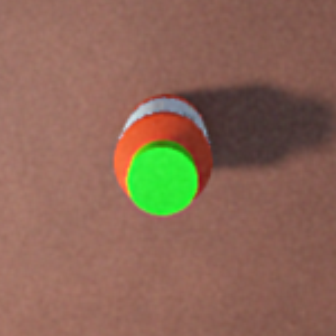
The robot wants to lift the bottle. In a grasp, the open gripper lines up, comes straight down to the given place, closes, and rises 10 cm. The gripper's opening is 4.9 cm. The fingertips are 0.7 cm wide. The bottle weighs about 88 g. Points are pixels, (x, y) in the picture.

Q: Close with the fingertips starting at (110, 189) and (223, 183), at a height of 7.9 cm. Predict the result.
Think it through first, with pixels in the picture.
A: Way in: clear.
The fingers overlap it by 1.7 cm from their tips.
Width at the pads: 2.7 cm
Once gripped, the pads press on it about 10° from head-on.
Weight: about 88 g
Center of mass: (164, 150), 0.7 cm horizontally from the middle of where it's gripped
The pads can hold that.
Answer: It's held firmly, and lifts cleanly.
